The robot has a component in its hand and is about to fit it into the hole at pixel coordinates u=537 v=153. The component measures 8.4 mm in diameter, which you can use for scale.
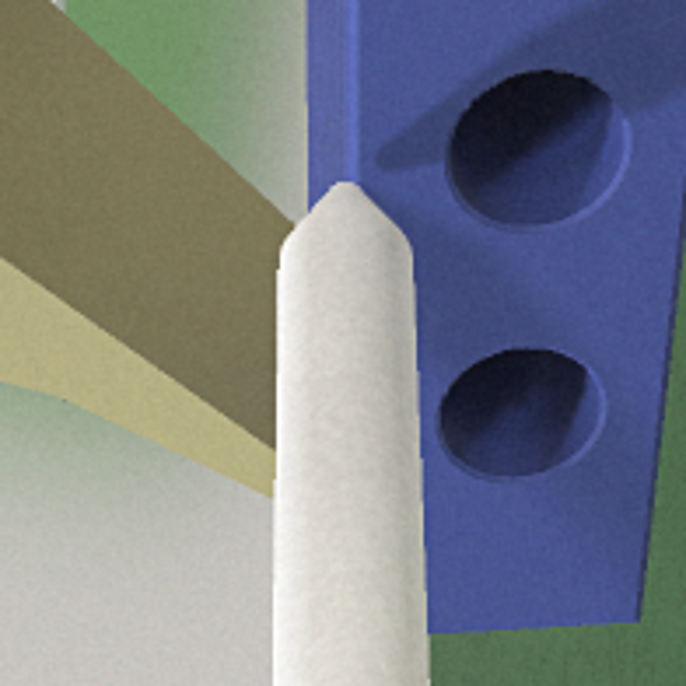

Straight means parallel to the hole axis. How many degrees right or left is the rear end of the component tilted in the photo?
4° left.
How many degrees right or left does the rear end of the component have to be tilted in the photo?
4° right.
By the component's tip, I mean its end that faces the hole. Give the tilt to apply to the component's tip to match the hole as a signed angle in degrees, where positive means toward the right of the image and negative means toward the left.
-4°
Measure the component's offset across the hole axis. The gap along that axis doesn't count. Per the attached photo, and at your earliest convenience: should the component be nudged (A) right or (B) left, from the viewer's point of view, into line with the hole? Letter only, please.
A
